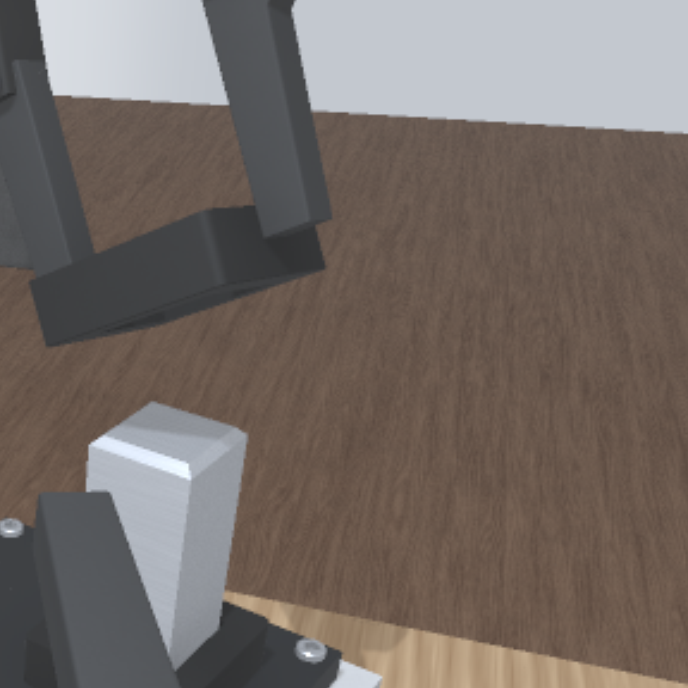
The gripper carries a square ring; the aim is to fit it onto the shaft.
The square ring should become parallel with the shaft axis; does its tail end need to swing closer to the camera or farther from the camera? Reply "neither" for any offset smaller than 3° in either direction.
Closer
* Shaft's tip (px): x=169, y=431
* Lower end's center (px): x=185, y=308
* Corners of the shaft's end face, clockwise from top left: x=103, y=435, x=152, y=401, x=235, y=427, x=188, y=463
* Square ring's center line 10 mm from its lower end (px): x=172, y=258
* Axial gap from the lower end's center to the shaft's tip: 25.3 mm
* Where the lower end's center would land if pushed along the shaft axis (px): x=172, y=426
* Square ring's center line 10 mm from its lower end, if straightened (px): x=191, y=258
